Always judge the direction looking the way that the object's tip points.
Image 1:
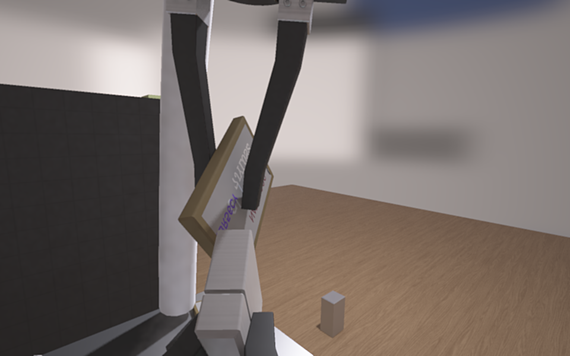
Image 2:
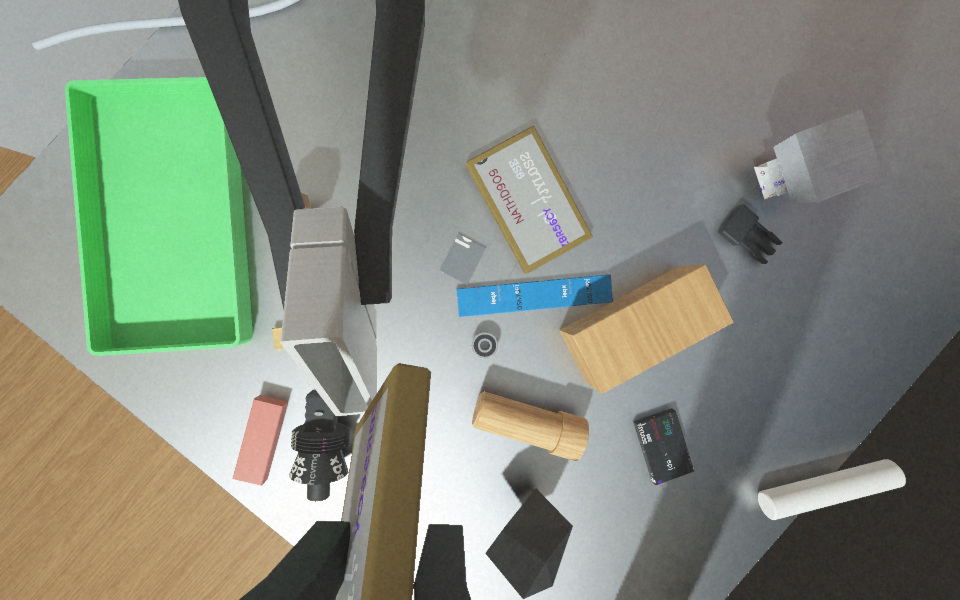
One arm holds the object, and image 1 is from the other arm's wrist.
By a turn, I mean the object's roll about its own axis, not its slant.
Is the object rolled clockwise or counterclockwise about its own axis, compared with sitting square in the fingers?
clockwise
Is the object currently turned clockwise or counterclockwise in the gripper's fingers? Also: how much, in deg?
22 degrees clockwise
